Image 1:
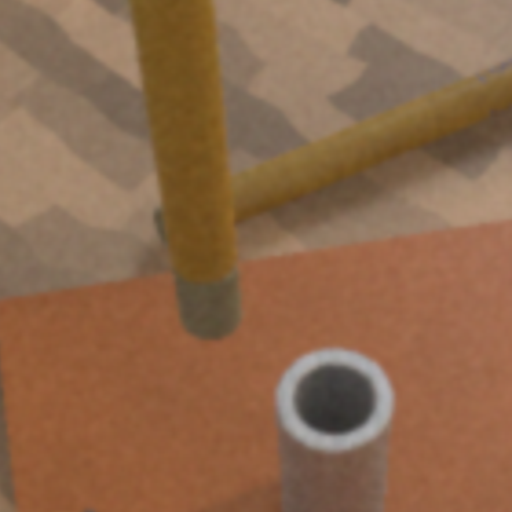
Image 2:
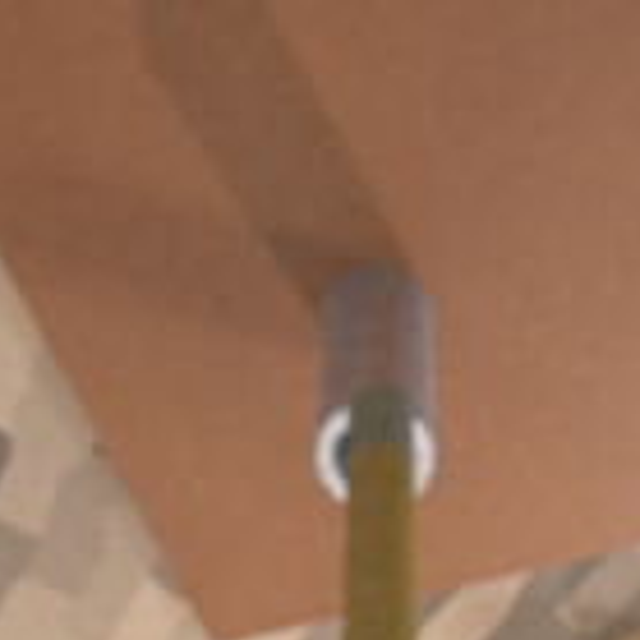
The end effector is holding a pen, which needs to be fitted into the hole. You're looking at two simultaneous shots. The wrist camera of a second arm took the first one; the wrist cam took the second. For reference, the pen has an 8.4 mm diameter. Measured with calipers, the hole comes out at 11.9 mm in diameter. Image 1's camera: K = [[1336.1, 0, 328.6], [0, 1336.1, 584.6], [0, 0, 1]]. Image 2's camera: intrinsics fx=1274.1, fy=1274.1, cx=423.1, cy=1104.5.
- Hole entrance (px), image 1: [334, 397]
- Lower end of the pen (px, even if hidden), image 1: [211, 318]
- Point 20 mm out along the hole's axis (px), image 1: [335, 317]
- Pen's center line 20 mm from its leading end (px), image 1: [199, 220]
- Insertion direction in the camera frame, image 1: [0.00, 0.39, 0.92]
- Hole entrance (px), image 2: [373, 460]
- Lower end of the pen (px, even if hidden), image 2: [381, 410]
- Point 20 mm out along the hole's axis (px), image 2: [370, 554]
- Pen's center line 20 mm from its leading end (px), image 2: [380, 514]
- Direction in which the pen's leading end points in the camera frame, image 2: [-0.01, -0.88, 0.48]
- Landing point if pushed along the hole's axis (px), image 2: [383, 341]
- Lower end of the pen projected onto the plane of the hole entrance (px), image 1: [219, 377]

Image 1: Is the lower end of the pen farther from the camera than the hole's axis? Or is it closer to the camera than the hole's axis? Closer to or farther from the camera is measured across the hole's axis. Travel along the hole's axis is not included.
Farther

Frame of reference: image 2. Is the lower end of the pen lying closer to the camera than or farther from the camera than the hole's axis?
Closer

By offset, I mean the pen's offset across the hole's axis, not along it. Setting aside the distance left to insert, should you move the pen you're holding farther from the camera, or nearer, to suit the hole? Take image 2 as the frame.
Farther
